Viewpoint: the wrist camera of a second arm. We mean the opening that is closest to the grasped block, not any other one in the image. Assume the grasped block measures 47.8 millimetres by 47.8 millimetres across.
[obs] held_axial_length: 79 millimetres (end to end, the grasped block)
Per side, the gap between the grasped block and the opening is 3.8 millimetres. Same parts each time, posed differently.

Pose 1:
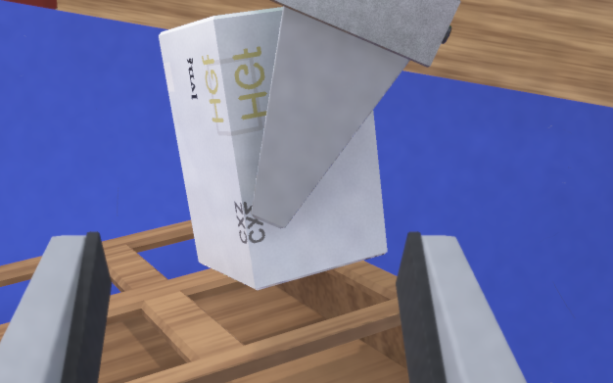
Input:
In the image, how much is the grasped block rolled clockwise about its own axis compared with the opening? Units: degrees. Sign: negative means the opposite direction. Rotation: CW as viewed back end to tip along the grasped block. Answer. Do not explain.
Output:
-1

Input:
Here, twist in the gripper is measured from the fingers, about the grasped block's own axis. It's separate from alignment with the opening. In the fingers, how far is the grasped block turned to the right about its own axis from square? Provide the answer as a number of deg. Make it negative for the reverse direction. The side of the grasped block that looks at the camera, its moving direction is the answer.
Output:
32

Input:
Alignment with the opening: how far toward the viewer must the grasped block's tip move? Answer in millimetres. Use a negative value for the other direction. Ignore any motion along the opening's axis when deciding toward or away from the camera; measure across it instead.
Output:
-8.4

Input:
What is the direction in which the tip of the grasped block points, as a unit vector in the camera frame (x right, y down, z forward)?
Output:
[0.15, 0.94, 0.30]

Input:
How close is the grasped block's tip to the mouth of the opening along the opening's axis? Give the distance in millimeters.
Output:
15.5 mm

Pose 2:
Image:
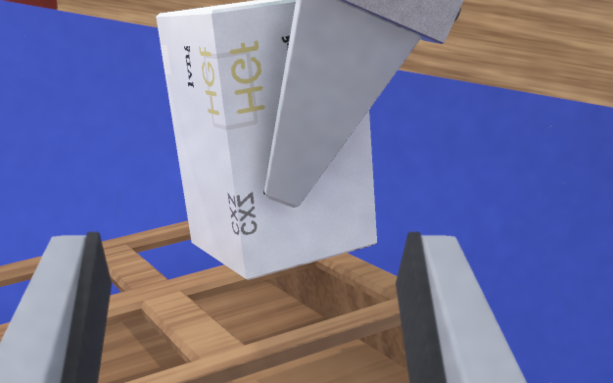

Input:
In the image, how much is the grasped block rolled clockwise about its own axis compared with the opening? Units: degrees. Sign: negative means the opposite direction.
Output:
0

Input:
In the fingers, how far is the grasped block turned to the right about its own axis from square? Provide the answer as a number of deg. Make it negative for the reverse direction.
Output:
20

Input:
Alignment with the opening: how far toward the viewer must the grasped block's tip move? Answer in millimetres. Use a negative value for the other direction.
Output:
-2.5

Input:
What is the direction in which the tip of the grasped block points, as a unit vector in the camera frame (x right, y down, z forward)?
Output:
[0.12, 0.92, 0.38]

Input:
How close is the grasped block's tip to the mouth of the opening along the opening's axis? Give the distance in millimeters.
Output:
19.0 mm

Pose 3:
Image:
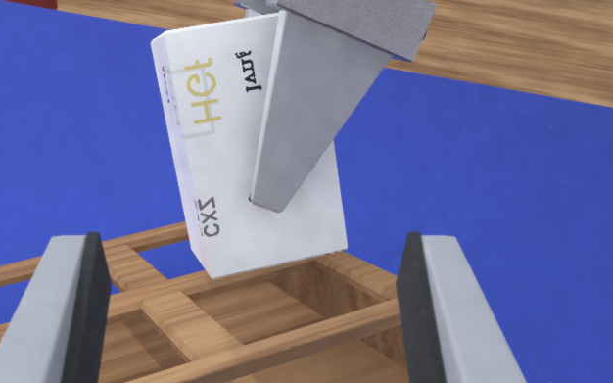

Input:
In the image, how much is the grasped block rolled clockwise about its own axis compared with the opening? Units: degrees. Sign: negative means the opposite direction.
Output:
12

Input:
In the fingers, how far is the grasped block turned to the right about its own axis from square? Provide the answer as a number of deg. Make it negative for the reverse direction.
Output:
4

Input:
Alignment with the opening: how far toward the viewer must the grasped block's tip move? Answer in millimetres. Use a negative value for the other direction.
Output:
10.3

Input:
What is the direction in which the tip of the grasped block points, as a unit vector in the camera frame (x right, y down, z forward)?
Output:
[0.17, 0.94, 0.30]

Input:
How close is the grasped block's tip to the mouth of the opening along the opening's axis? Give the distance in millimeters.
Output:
13.2 mm

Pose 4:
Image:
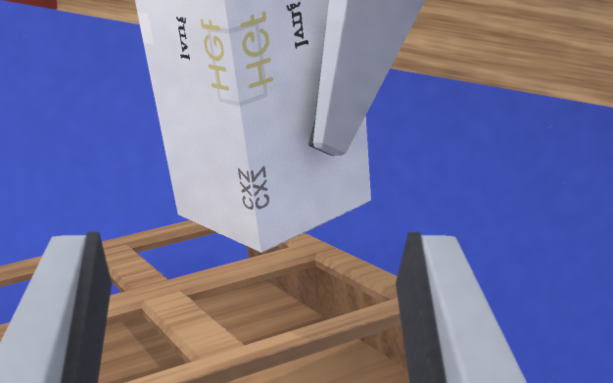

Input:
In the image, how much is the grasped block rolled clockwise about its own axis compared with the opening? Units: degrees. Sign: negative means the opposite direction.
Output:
-12

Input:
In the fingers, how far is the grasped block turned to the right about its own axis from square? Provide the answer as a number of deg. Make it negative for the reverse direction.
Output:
-4

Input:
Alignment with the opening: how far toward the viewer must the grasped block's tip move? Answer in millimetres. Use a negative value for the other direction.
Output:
2.6

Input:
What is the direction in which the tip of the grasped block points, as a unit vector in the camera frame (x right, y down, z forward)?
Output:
[0.13, 0.86, 0.50]

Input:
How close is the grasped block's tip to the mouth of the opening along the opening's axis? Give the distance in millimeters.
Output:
30.4 mm

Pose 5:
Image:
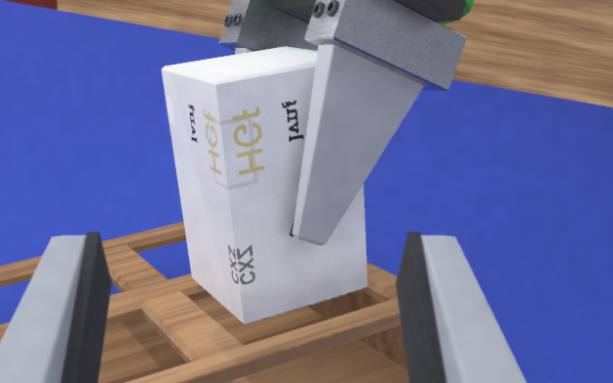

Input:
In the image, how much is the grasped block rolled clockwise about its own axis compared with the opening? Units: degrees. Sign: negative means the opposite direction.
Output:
0

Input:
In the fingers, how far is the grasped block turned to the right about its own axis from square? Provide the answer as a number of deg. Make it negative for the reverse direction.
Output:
0

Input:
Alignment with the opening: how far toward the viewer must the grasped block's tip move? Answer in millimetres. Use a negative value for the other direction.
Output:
6.2

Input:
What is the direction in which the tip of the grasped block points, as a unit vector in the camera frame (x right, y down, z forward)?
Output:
[0.10, 0.90, 0.42]

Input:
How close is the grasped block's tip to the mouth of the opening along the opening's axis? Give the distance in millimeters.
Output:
1.3 mm

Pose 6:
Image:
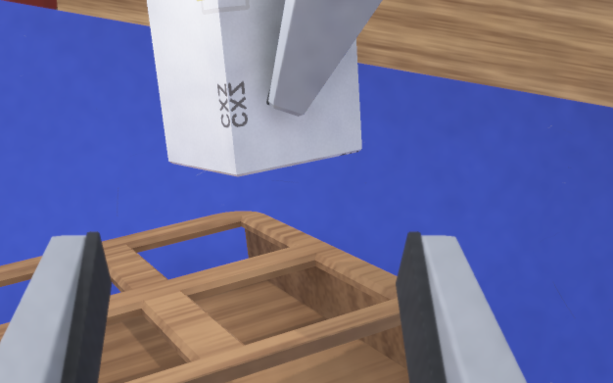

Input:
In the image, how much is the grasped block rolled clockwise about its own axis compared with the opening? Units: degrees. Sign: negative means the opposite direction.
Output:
-7

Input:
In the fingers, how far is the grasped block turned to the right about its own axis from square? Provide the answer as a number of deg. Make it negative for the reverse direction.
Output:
12

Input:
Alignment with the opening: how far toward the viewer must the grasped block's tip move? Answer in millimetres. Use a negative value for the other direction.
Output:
4.2

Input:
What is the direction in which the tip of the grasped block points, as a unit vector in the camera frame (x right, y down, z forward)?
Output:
[0.10, 0.94, 0.33]

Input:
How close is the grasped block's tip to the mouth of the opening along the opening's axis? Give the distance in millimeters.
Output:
48.4 mm
